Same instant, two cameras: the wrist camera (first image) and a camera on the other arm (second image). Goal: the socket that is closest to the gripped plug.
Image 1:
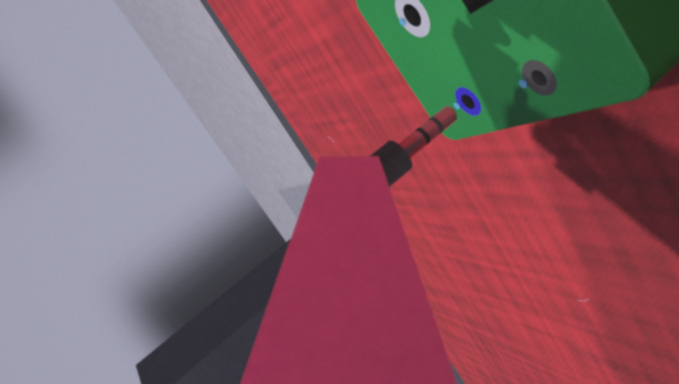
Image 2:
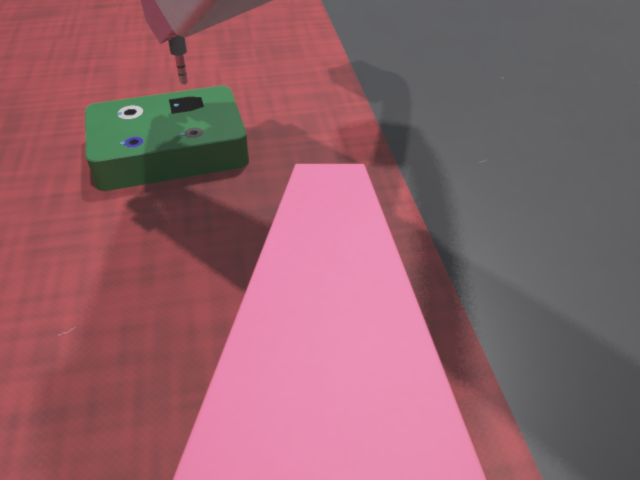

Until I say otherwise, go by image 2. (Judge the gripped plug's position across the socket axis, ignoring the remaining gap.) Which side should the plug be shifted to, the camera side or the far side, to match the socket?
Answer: The camera side, 5.9 mm.

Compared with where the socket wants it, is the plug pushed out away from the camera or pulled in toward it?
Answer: Pushed out
